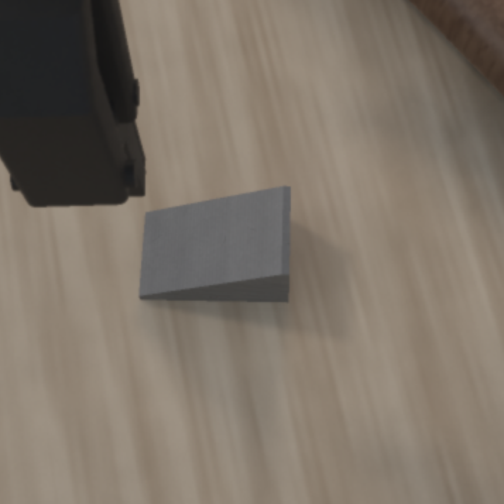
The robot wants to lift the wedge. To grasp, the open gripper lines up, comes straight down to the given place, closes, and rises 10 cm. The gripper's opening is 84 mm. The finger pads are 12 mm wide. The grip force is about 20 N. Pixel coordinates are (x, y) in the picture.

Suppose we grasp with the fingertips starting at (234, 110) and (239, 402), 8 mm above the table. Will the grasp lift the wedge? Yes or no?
Yes
